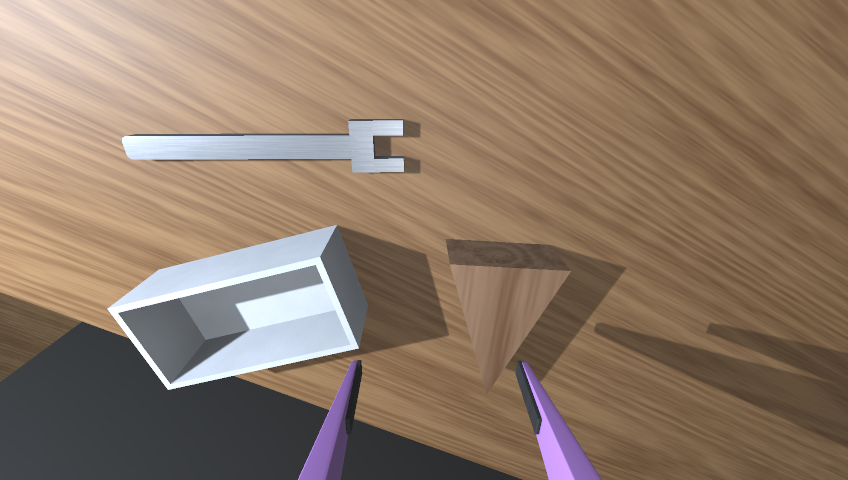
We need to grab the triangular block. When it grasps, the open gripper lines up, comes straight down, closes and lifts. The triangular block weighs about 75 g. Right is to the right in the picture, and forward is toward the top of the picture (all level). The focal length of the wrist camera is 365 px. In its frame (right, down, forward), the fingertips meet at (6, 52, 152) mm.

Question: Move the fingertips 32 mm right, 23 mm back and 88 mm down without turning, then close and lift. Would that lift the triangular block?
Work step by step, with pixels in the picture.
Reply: Open fingertips: (432, 294) and (528, 295)
Their height above the table: 15 mm
Way in: a finger hits the triangular block at (538, 317).
Answer: No.
